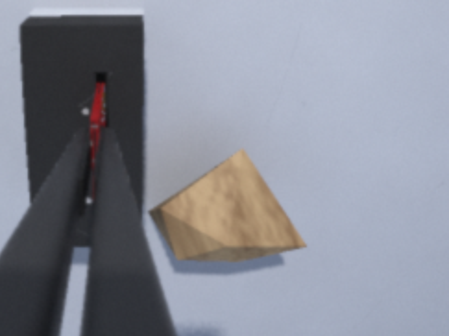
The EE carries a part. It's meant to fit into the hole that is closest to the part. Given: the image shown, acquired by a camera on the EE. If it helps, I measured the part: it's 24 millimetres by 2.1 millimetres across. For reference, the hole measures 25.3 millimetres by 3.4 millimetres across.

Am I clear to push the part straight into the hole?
Yes. It's lined up and straight, so push it straight in.

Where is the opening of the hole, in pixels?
(101, 111)

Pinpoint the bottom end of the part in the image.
(101, 119)

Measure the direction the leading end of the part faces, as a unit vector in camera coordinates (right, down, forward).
[0.00, -0.26, 0.97]

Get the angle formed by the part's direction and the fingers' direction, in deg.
0

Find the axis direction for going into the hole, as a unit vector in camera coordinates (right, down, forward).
[0.00, -0.26, 0.97]

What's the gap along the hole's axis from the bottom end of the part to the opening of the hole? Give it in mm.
7.3 mm

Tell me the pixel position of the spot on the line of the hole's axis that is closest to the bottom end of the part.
(100, 118)

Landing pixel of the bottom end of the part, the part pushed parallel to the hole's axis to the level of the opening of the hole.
(102, 112)

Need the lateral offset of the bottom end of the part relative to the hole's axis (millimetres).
0.5
